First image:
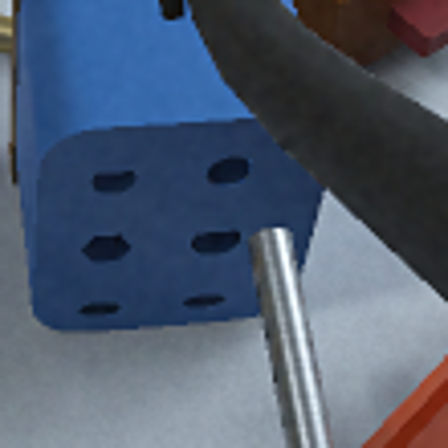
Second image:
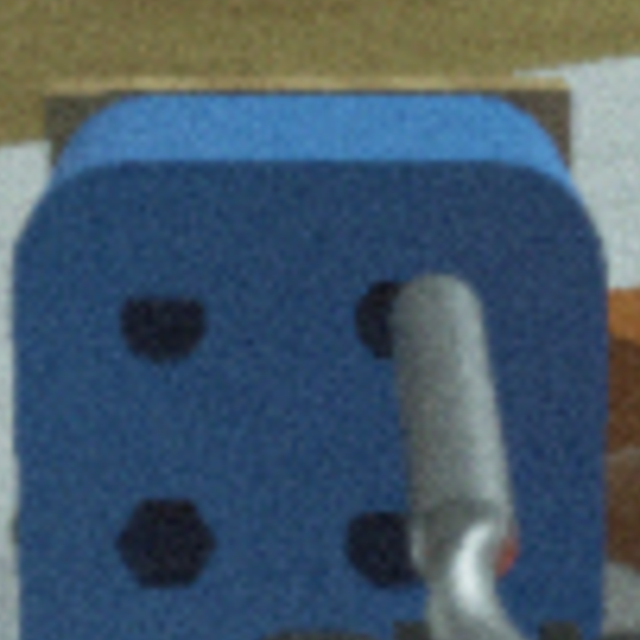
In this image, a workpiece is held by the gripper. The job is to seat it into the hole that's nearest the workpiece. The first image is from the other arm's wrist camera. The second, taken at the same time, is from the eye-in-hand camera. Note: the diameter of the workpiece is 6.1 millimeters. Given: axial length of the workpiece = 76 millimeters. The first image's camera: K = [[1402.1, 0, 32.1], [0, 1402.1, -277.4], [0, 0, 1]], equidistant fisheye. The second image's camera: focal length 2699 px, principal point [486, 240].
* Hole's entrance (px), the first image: [229, 172]
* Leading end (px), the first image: [268, 235]
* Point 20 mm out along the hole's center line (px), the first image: [255, 280]
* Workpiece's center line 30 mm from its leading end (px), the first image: [307, 434]
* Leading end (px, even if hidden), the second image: [435, 313]
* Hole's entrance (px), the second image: [396, 320]
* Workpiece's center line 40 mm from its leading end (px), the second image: [471, 599]
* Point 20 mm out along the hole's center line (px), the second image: [406, 386]
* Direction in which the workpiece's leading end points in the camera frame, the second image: [-0.07, -0.36, 0.93]
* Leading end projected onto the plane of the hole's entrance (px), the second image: [425, 268]
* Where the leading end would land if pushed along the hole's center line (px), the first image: [247, 154]

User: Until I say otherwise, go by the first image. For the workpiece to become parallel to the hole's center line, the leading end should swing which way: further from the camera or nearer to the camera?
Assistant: Further

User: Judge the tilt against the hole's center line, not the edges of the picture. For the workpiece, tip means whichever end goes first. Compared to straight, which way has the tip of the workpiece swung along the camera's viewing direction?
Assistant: Toward the camera

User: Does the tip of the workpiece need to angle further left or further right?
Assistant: Further left
